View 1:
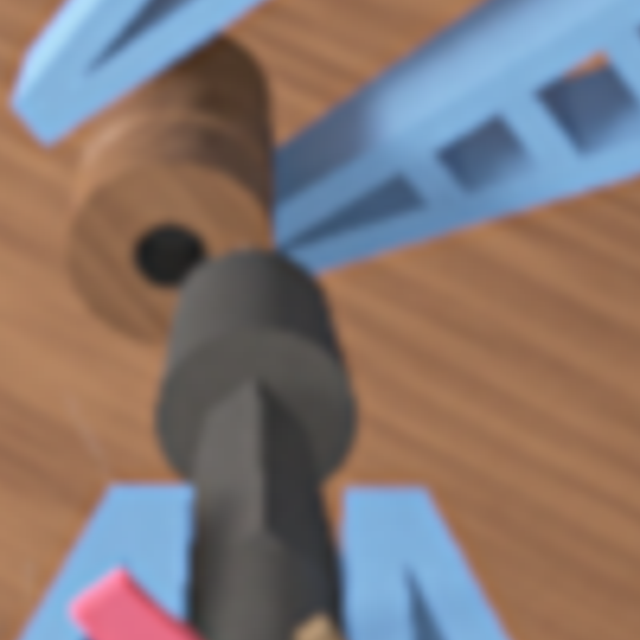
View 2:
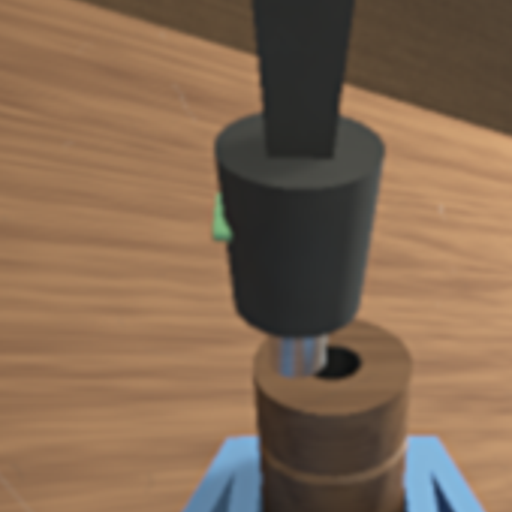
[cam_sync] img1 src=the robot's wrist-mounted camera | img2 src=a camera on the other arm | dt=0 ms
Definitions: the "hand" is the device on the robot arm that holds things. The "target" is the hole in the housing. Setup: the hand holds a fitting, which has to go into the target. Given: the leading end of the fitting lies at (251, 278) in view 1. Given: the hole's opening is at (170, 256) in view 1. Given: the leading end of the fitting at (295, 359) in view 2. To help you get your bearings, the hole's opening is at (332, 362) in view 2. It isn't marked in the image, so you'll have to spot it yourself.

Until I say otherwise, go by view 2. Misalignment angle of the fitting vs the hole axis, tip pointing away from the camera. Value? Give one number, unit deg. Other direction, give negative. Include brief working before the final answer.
Tip at (295, 359)
20 mm back along its center line: (300, 135)
If it were straight, that would be at (288, 128)
The difference has a component of 6.4 px toward the camera
At about 5.85 px/mm, that's 6.4 / 5.85 = 1.1 mm
Its rear end leans asin(1.1 / 20) = 3° that way, so its tip points away from the camera
Final answer: 3
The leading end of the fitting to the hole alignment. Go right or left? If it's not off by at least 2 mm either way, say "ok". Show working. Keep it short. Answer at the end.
Tip at (295, 359), hole at (332, 362)
Gap along the axis ≈ 3.8 mm
Pushed straight in, it lands at (296, 395)
Its miss has a component of 36.1 px left
Scale that way ≈ 11.5 px/mm
Offset = 36.1 / 11.5 = 3.1 mm
Final answer: right
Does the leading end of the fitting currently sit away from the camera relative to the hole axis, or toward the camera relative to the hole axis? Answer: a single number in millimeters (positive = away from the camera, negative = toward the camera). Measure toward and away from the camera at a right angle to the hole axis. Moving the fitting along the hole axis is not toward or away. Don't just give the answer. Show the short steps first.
View 2: tip at (295, 359), hole at (332, 362)
View 1: tip at (251, 278), hole at (170, 256)
Let g be the gap along the axis, d the offset away from view 2's camera, and s the offset to the right in view 2
s ≈ -3.1 mm
In view 2 it looks 0.2 mm out along the axis: 0.8 g + 0.6 d + 0.01 s = 0.2
In view 1 it looks 5.5 mm across the axis (right is positive): -0.71 d - 0.7 s = 5.5
Solving: g = 3.8 mm, d = -4.7 mm
Final answer: -4.7
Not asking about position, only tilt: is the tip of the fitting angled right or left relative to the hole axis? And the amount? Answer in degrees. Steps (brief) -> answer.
Tip at (295, 359)
20 mm back along its center line: (300, 135)
If it were straight, that would be at (288, 128)
The difference has a component of 11.8 px right
At about 14.62 px/mm, that's 11.8 / 14.62 = 0.8 mm
Its rear end leans asin(0.8 / 20) = 2° that way, so its tip points left
Final answer: left, 2°
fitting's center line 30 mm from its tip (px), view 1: (260, 523)
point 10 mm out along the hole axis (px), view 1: (164, 331)
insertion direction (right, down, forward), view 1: [0.00, -0.50, 0.86]
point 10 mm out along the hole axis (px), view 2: (332, 265)
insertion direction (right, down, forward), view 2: [0.00, 0.80, 0.60]
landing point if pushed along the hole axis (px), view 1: (252, 250)
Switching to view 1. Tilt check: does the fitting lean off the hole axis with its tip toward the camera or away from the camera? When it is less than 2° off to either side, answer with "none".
away
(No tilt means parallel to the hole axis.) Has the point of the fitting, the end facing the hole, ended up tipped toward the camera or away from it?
Away from it
